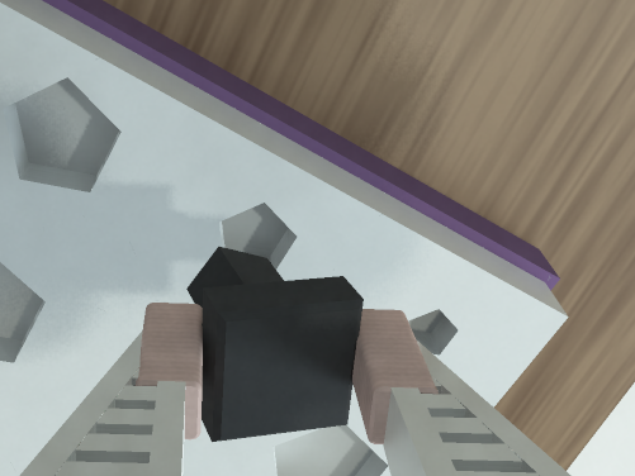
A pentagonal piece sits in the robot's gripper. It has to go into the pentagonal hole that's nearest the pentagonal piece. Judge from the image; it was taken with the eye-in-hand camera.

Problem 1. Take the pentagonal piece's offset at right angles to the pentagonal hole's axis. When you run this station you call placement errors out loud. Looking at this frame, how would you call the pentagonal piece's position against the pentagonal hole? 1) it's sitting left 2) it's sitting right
1

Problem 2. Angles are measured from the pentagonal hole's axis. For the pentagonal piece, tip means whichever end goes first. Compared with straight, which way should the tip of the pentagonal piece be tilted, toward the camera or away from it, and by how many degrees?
Away from the camera, 1.9°

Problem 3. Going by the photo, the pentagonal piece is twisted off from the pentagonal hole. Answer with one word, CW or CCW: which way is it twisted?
CCW

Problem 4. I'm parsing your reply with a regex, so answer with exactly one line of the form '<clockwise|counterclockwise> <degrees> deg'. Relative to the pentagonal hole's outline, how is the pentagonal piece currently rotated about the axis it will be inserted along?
counterclockwise 26.8 deg

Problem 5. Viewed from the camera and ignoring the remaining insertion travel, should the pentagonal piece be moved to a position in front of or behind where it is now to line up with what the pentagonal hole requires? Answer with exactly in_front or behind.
behind

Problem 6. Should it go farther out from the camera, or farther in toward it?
Farther out from the camera, 1.6 mm.

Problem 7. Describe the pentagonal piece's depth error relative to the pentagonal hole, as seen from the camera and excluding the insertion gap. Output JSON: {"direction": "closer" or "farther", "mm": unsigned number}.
{"direction": "closer", "mm": 1.6}

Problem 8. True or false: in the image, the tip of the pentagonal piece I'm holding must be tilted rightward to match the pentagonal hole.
True
